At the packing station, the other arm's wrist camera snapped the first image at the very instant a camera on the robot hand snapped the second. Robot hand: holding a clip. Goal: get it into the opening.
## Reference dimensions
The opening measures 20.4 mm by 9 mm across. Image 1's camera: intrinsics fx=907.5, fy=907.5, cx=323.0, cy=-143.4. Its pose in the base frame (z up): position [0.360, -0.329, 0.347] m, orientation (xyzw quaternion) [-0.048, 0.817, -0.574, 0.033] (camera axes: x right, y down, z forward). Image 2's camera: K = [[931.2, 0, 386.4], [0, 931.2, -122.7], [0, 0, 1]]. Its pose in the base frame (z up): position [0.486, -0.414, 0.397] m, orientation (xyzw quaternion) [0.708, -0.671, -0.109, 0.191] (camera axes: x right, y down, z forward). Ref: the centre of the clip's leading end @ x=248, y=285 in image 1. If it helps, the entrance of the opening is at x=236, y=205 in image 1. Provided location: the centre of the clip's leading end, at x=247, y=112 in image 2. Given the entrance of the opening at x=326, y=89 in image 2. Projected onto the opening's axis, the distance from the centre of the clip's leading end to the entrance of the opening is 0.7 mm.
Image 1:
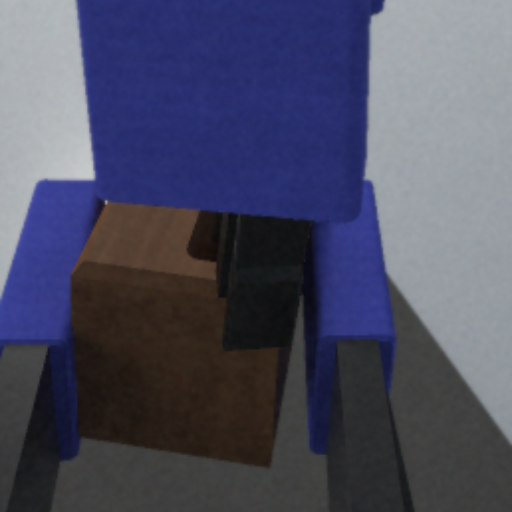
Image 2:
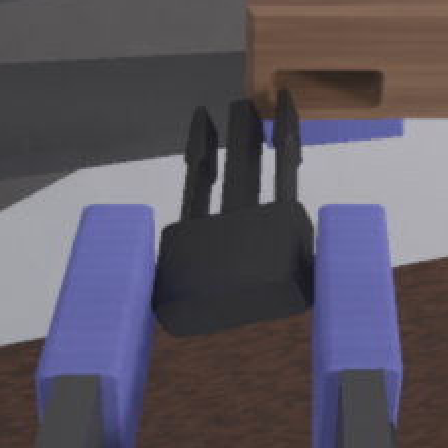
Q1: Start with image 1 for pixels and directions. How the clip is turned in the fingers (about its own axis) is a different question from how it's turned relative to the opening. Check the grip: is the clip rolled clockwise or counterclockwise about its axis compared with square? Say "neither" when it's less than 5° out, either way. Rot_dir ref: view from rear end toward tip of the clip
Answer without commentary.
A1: Counterclockwise
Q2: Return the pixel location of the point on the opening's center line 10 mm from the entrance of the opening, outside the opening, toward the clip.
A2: x=239, y=143
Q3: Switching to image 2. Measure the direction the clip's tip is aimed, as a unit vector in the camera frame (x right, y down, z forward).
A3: [-0.07, -0.54, 0.84]
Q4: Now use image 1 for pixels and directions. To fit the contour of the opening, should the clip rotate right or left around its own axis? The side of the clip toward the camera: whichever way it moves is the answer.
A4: Left
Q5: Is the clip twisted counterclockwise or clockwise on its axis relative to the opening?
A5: Counterclockwise
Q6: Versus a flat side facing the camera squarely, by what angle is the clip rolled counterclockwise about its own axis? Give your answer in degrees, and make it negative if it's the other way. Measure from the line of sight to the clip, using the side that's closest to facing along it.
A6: 13
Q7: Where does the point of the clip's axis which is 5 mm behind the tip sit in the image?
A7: x=252, y=253
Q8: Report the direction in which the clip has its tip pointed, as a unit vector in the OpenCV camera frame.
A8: [-0.13, 0.92, 0.37]
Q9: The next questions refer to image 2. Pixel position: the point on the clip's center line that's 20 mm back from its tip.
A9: x=240, y=205
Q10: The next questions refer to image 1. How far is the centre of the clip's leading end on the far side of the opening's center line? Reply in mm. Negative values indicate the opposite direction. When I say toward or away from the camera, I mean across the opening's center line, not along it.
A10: -14
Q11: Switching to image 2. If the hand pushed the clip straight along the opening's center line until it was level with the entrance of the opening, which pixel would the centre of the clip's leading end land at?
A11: x=247, y=109
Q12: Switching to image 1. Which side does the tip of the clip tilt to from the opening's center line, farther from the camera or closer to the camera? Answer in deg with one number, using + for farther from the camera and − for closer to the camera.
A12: 2
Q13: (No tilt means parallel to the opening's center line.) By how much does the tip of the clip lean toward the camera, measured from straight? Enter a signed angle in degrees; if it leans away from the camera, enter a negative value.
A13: -2°
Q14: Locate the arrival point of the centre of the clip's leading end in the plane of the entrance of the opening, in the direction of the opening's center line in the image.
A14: x=247, y=290
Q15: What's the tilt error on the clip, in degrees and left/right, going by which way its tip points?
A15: 4° left
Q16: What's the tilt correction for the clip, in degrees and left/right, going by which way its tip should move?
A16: 4° right
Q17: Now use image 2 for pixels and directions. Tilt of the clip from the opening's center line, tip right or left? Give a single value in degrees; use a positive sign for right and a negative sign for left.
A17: 2
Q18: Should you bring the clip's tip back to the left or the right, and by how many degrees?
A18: The left, 2°
